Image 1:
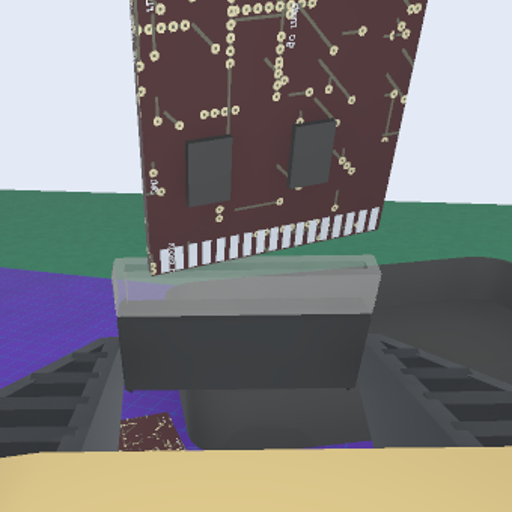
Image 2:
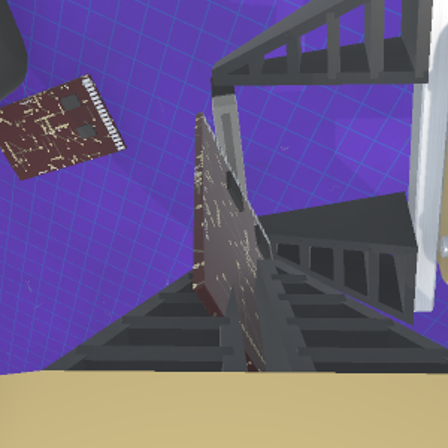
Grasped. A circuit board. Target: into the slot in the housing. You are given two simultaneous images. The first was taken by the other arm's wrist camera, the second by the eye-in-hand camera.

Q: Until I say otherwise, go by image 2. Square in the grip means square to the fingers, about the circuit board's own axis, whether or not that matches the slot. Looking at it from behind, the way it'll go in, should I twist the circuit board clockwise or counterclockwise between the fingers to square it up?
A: clockwise
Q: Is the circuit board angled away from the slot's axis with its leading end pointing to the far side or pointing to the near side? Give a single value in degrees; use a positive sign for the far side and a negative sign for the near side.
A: 0
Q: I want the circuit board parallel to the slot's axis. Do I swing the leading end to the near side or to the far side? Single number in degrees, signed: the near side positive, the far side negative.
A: 0
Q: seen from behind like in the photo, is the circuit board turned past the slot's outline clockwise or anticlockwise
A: anticlockwise
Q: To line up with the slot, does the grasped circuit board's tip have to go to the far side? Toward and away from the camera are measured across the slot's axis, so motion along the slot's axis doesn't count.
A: yes
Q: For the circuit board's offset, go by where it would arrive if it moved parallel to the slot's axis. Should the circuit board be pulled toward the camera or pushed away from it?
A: pushed
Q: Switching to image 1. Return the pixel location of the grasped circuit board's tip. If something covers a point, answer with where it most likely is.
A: (267, 250)
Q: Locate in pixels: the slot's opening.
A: (245, 266)
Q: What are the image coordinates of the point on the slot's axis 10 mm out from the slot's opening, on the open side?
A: (248, 204)
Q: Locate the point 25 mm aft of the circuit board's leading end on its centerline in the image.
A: (283, 64)
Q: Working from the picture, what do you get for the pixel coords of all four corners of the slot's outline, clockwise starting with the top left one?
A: (124, 264), (364, 261), (367, 268), (124, 271)
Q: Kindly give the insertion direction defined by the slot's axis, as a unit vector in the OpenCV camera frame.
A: [0.01, 0.73, 0.68]
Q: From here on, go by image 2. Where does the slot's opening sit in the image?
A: (234, 188)
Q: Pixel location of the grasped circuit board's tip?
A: (234, 181)
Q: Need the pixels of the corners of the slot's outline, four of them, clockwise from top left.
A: (220, 114), (229, 113), (247, 253), (239, 254)
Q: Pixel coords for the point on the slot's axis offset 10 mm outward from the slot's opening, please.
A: (237, 208)
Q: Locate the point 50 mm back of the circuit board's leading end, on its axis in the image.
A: (250, 318)
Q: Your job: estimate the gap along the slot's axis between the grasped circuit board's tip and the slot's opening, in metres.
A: 0.0029 m
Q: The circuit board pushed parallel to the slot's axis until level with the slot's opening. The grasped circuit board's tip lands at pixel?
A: (234, 176)
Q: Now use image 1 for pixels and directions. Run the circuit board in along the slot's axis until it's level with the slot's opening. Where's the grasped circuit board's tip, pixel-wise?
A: (266, 266)
